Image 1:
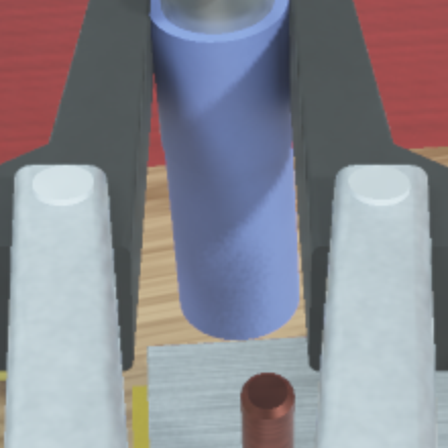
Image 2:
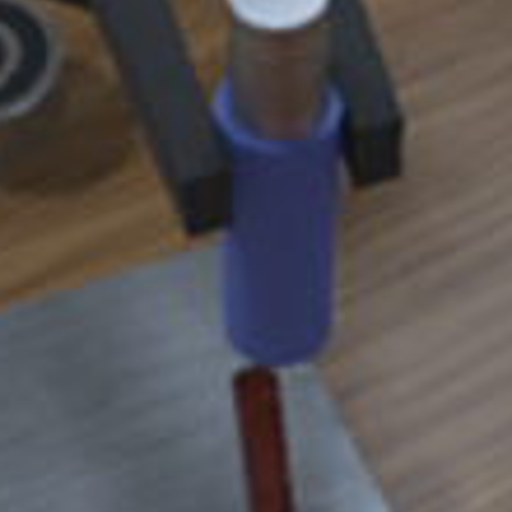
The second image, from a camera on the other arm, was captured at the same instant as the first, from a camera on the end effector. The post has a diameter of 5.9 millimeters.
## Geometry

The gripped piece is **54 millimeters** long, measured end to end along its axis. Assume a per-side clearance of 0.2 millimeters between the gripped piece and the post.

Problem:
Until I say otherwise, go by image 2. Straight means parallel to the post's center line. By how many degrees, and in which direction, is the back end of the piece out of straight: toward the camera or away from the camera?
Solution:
9°, toward the camera
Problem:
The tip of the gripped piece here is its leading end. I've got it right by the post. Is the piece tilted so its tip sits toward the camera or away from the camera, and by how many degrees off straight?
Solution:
Tip away from the camera, 9°
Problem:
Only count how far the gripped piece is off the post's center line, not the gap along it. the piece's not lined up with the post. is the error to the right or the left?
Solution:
to the right
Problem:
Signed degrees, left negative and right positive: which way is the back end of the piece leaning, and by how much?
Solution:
+4°
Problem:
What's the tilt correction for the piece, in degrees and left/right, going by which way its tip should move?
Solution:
4° right
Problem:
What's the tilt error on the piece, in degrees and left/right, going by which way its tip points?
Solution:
4° left
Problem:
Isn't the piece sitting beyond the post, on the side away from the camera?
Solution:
No
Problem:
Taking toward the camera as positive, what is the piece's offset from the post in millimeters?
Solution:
3 mm
